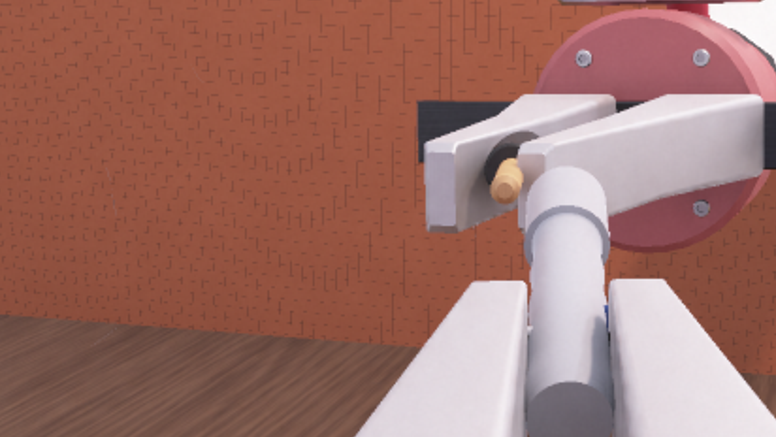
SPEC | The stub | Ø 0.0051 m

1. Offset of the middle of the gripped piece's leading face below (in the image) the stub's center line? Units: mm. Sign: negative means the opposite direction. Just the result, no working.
-0.3

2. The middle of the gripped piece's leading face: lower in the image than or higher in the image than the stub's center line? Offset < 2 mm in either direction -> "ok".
ok

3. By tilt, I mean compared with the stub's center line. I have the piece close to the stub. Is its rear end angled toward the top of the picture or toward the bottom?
Bottom

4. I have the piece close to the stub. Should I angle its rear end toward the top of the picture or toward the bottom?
Top

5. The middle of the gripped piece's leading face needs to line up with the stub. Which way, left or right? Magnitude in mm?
Left, 10.5 mm
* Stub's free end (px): (504, 190)
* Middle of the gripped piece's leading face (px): (566, 203)
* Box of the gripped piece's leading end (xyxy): [527, 166, 605, 239]
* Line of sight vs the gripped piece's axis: 20 degrees
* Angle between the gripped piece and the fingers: 8 degrees
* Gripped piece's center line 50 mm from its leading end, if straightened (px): (566, 261)
